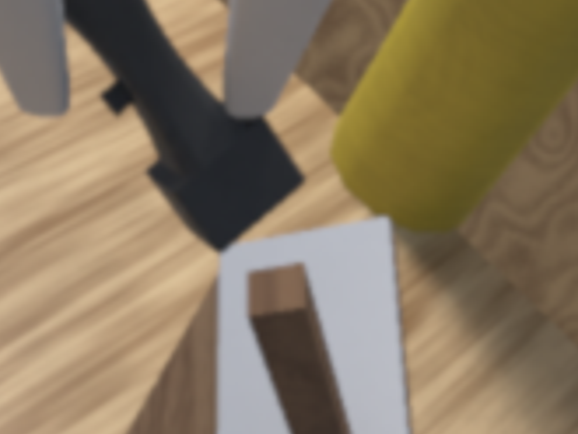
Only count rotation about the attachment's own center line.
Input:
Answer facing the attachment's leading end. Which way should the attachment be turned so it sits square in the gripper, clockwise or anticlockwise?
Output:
Anticlockwise

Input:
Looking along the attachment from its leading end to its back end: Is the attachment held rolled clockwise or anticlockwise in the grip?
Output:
Clockwise
